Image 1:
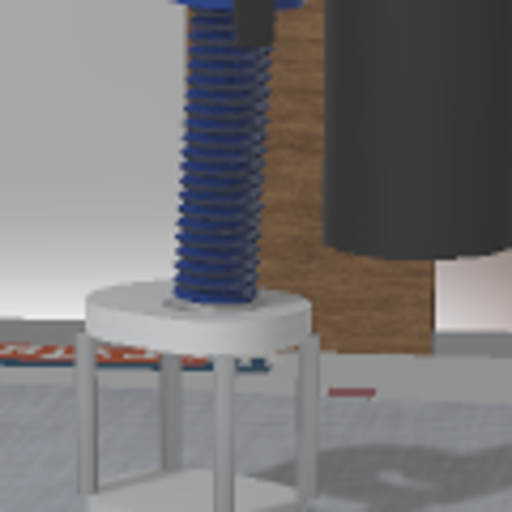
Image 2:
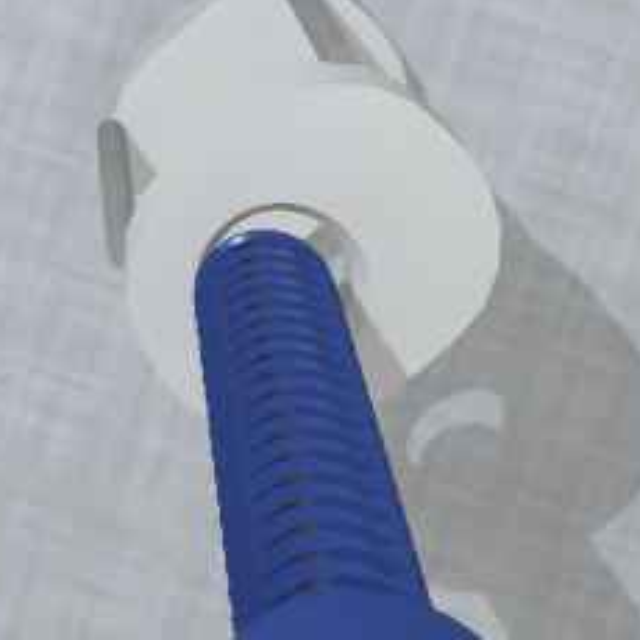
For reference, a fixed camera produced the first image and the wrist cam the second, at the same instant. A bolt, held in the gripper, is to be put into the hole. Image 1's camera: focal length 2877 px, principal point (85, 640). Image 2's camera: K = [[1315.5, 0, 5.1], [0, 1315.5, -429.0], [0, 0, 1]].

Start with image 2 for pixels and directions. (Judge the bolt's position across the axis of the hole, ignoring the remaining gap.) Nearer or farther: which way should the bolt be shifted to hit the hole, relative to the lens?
Farther
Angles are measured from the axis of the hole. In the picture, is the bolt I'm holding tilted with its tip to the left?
No
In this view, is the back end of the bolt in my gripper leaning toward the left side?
Yes
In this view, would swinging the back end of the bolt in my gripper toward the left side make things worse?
Yes
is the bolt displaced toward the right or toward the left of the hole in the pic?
toward the left
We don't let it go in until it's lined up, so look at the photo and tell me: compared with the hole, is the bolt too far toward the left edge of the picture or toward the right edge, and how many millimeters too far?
Toward the left edge, 2 mm
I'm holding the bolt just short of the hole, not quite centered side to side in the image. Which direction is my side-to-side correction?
Rightward.
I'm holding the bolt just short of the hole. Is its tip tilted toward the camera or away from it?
Toward the camera.
